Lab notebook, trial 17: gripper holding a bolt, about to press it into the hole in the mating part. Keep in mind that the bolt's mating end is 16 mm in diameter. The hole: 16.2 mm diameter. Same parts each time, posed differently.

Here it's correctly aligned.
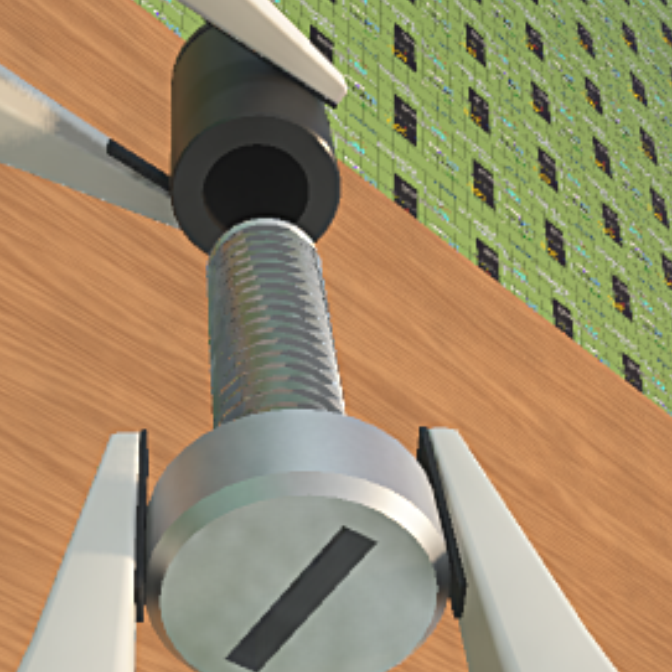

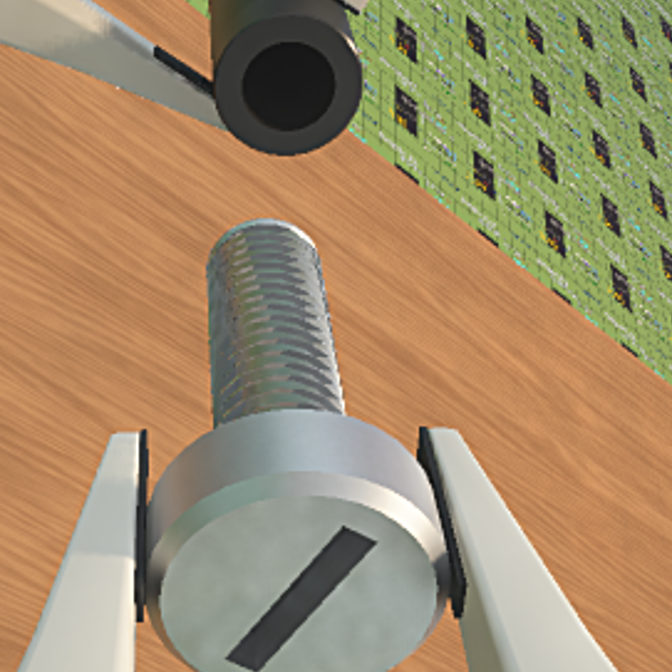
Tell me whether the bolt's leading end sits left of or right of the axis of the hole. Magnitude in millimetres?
left, 8 mm
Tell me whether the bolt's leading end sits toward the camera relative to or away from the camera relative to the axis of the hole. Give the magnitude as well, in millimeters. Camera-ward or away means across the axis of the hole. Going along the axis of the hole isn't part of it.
away, 1 mm
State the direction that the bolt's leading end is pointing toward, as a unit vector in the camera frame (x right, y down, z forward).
[-0.01, -0.58, 0.81]
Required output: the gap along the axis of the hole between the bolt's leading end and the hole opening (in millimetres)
58 mm
